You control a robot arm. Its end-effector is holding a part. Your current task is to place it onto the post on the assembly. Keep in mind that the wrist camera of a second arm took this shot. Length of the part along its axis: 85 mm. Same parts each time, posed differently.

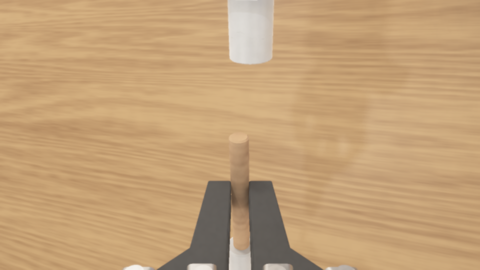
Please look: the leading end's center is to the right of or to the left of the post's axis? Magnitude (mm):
right, 3.9 mm
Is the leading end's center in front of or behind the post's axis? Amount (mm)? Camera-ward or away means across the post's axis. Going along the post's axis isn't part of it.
behind, 4.4 mm

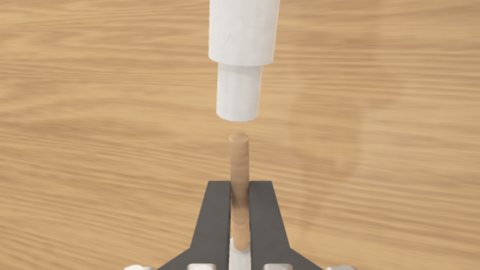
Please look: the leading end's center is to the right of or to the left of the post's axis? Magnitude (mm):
left, 0.3 mm
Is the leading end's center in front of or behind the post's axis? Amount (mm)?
in front, 1.6 mm

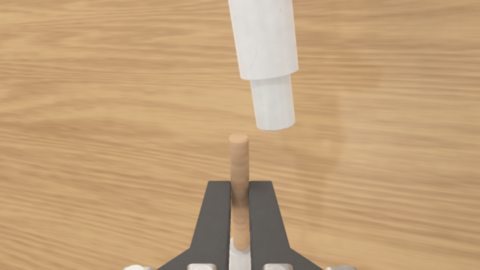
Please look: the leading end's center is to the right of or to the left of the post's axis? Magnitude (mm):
right, 11.5 mm
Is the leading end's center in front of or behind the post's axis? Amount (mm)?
behind, 3.9 mm

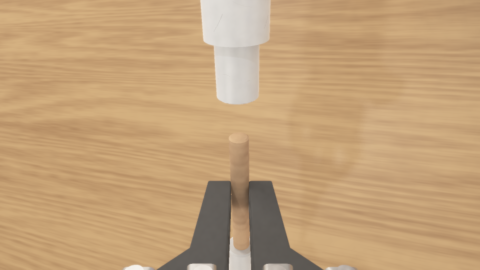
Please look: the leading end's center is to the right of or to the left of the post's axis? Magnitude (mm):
0.0 mm
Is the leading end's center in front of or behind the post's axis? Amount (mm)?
0.0 mm

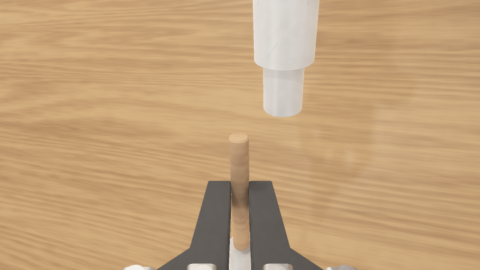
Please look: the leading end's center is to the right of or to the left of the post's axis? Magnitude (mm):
right, 13.6 mm
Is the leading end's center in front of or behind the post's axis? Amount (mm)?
behind, 8.2 mm

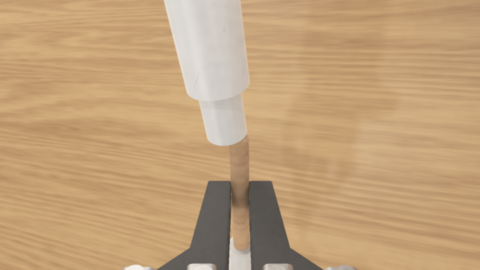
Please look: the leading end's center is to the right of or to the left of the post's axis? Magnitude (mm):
left, 3.5 mm
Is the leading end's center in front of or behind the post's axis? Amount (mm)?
in front, 2.3 mm

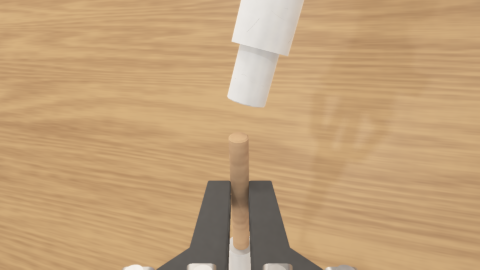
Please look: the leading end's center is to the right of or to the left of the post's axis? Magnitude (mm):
right, 2.5 mm
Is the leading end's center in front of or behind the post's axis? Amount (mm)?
behind, 5.2 mm

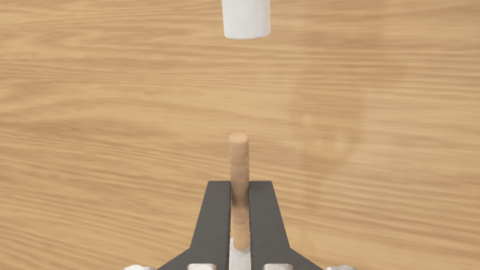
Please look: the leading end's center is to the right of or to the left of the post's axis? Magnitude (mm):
right, 2.9 mm
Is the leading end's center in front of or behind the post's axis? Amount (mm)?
behind, 1.5 mm
